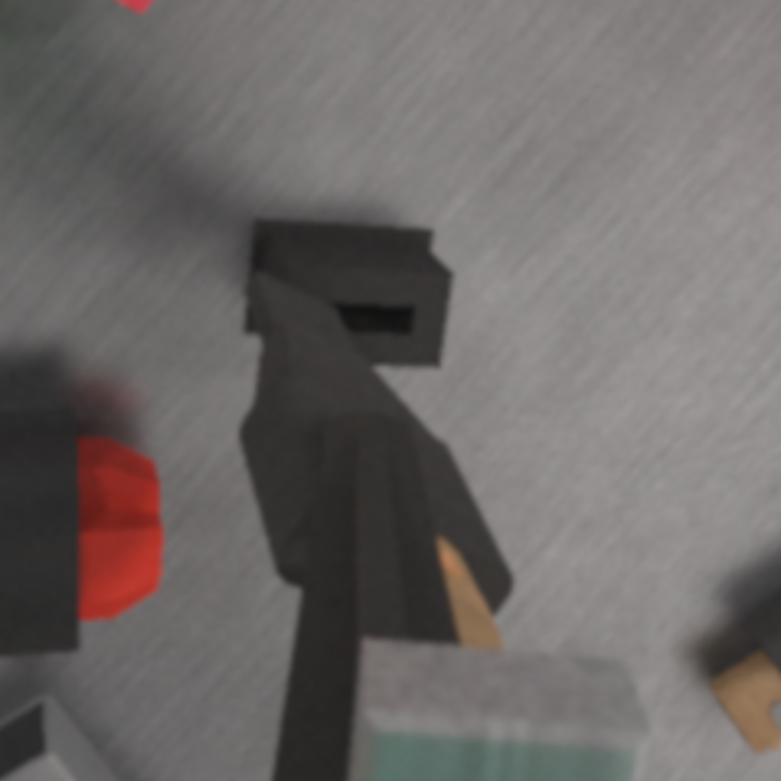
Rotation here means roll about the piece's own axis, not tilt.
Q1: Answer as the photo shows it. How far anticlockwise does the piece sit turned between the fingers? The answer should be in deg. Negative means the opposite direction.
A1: -25
